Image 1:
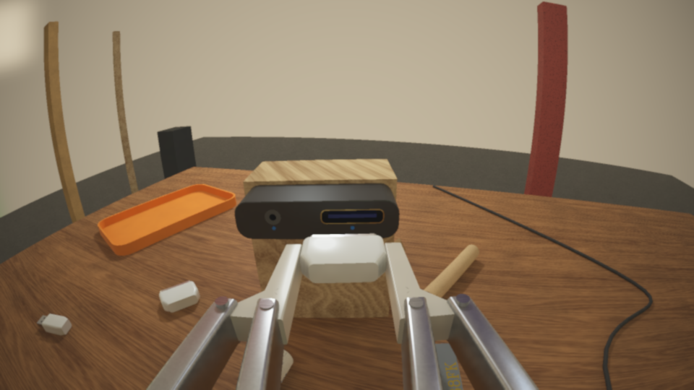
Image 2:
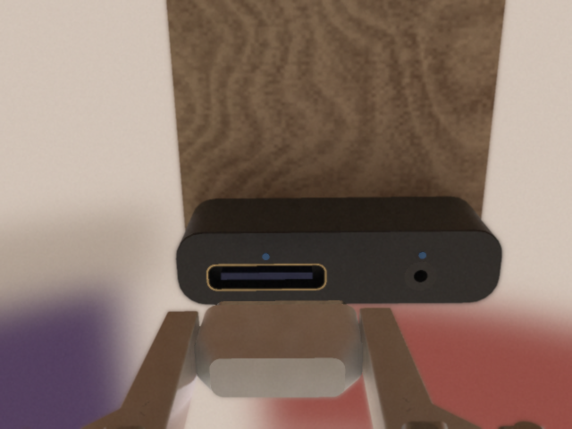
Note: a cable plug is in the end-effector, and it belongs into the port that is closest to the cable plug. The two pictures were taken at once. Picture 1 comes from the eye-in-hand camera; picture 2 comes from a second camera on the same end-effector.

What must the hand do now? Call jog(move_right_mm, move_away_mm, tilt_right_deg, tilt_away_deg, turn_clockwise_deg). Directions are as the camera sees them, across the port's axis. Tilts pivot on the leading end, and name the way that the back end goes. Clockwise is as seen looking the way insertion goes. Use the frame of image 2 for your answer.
jog(-4.4, 2.1, 1, 0, 0)
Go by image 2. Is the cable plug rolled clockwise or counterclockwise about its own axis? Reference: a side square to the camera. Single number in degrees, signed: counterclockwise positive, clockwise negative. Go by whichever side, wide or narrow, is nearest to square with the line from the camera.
5
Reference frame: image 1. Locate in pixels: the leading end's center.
(343, 240)
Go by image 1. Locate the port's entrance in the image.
(352, 216)
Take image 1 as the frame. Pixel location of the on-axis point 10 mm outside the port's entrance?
(352, 225)
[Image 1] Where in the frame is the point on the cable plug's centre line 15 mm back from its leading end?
(343, 258)
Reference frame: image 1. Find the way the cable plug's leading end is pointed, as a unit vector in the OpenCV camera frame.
[-0.01, -0.36, 0.93]
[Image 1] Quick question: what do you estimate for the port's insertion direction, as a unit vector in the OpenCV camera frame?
[0.00, -0.36, 0.93]
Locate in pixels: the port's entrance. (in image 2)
(266, 277)
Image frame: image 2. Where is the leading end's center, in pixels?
(281, 312)
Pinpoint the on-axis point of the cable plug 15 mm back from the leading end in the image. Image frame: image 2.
(279, 348)
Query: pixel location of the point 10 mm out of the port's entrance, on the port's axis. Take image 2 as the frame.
(264, 294)
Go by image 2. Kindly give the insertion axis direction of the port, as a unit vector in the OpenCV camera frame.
[0.01, -0.35, 0.93]
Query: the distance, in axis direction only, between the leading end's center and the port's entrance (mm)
22.0
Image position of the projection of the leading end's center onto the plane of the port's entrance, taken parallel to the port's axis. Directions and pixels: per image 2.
(283, 271)
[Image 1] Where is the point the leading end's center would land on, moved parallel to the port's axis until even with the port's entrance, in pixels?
(343, 219)
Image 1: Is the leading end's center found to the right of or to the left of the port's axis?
Left
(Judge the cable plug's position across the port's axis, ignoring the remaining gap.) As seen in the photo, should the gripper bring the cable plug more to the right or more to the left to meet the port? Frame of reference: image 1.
It should bring it more to the right.
